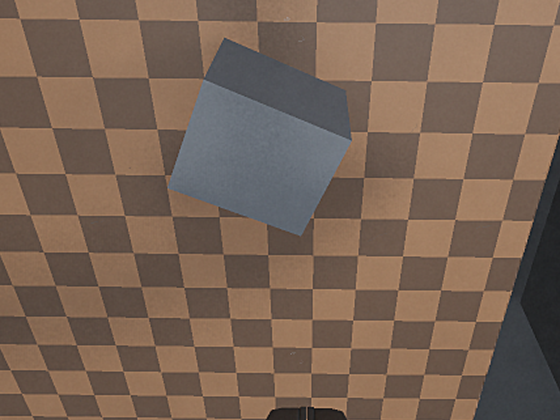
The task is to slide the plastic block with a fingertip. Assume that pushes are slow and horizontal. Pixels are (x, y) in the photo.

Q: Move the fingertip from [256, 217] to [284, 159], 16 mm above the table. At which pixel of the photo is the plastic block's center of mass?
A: [262, 136]

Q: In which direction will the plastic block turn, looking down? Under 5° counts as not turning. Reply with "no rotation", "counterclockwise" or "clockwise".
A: counterclockwise
